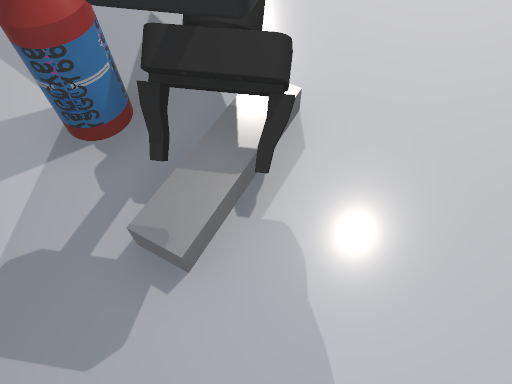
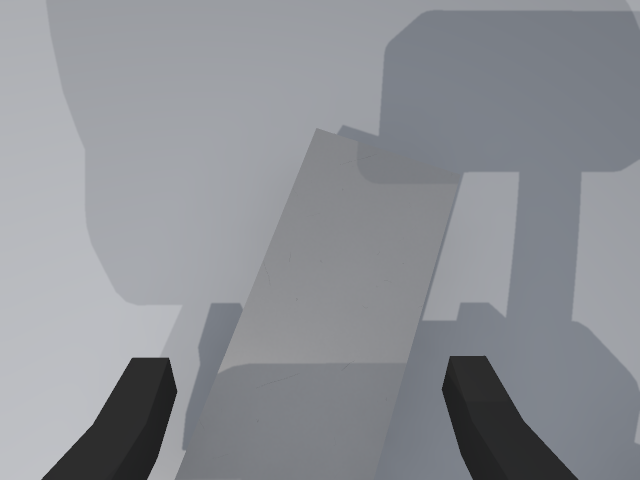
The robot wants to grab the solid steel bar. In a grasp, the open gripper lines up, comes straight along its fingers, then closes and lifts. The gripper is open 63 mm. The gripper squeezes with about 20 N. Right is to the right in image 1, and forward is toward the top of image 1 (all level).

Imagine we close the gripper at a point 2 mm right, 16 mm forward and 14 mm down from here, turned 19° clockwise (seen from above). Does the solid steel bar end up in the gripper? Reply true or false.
true
